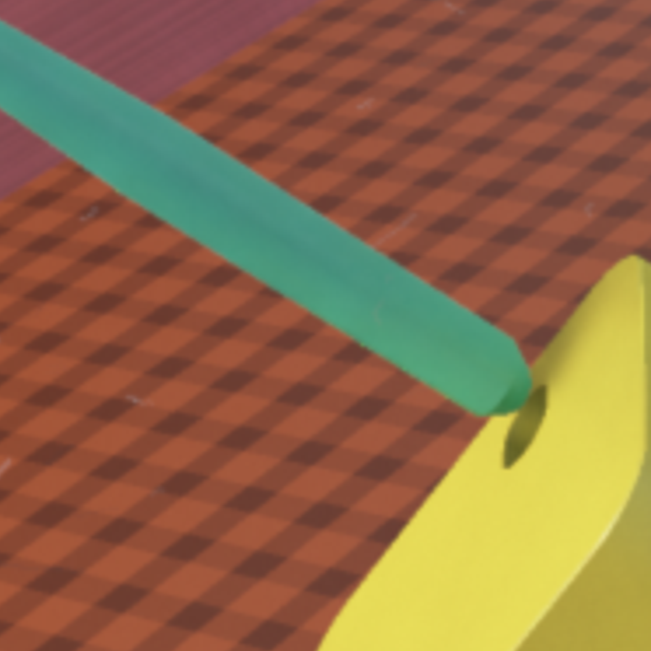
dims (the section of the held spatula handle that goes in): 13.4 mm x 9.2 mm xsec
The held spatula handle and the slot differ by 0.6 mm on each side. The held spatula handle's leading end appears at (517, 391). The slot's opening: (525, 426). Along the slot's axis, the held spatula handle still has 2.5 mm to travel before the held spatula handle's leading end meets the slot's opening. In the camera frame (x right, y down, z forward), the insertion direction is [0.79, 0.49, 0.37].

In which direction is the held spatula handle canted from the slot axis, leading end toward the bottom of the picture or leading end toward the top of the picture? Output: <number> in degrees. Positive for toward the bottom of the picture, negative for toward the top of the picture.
2

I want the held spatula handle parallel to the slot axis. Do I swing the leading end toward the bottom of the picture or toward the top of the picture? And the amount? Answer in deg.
Up, 2 degrees
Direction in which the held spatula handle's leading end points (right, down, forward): [0.71, 0.49, 0.50]
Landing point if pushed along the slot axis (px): (533, 401)
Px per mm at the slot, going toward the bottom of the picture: 7.7
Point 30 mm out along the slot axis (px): (326, 309)

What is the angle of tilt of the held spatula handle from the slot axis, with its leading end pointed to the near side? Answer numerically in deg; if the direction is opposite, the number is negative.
-8

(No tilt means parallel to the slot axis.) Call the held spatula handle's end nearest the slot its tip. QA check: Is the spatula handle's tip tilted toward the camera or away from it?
The tip is tilted 8° away from the camera.

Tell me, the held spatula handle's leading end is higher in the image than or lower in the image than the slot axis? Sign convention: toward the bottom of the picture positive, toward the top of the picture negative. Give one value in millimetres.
-3.4

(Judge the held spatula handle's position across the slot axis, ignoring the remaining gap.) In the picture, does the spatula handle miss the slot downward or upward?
It misses upward in the picture.
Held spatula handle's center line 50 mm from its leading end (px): (198, 188)
